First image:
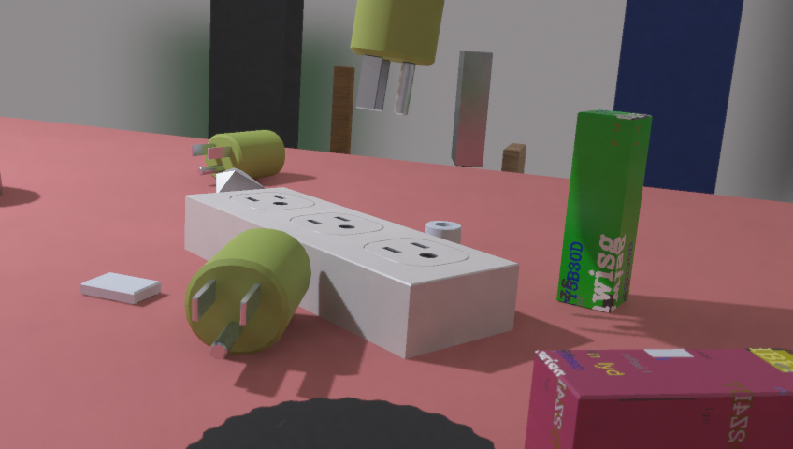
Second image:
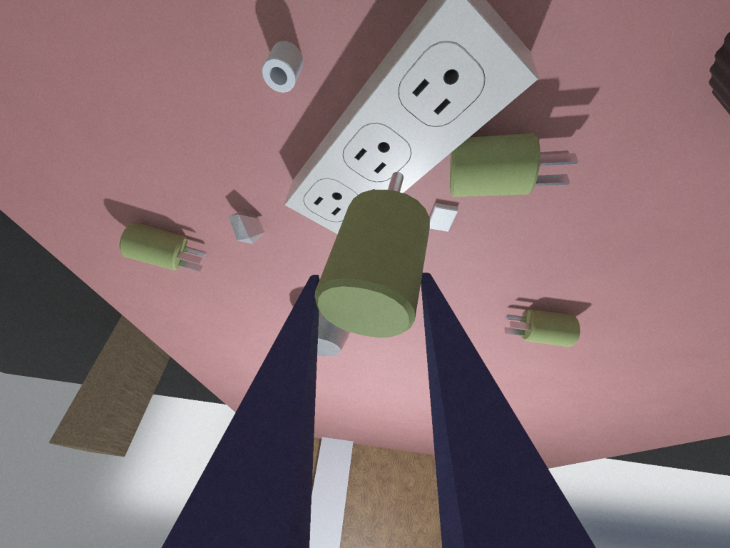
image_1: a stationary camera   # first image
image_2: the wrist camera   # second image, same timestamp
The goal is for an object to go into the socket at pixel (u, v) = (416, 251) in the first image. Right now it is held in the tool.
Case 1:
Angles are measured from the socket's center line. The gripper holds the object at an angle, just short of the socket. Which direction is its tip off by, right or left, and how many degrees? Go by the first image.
Left, 5 degrees
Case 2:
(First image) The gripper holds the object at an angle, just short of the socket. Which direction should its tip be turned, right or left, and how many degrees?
Right, 5 degrees
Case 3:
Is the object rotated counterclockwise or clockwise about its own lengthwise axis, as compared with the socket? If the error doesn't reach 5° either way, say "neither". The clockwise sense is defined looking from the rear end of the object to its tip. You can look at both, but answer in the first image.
counterclockwise
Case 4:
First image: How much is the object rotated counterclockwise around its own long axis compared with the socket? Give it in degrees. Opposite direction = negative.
+37
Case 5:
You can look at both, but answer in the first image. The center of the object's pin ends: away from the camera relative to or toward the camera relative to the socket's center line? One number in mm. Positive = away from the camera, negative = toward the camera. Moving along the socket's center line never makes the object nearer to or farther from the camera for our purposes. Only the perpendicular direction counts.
+17
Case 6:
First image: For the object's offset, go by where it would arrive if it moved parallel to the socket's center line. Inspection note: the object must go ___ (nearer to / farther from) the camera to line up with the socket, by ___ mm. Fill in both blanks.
Nearer to, 17 mm
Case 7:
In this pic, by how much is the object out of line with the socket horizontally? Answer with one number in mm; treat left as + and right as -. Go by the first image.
+14 mm
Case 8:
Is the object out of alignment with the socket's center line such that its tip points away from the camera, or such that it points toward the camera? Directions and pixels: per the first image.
toward
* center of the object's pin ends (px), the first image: (383, 111)
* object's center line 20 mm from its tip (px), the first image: (393, 52)
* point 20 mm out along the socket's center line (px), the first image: (420, 192)
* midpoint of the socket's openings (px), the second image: (440, 88)
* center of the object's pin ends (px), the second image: (396, 188)
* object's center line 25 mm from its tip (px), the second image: (384, 233)
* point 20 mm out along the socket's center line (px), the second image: (440, 115)
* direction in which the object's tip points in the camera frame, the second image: [0.22, -0.76, 0.60]
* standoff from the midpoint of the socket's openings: 44 mm
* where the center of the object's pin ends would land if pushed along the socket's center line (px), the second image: (403, 124)
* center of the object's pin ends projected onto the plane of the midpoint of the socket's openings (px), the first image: (375, 236)
